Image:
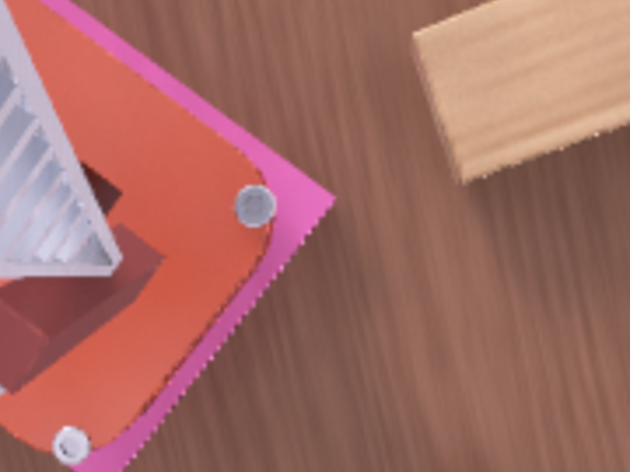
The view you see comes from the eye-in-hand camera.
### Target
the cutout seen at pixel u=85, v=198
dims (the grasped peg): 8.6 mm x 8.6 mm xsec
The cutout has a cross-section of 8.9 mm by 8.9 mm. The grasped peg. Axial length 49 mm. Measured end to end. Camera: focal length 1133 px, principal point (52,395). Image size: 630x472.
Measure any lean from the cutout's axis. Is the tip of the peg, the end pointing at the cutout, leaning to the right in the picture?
Yes
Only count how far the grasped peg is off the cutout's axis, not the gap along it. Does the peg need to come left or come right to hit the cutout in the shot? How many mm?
Left, 9.6 mm
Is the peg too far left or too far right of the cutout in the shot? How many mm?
Right, 9.6 mm
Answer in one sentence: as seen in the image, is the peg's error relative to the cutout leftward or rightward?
Its error is rightward.
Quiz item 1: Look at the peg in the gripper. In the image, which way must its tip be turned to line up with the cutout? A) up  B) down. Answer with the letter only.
B
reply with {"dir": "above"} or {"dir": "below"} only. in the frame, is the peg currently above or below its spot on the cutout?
{"dir": "below"}
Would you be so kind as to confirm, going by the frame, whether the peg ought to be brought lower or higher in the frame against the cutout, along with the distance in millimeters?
Higher, 9.9 mm
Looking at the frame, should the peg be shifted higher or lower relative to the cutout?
Higher
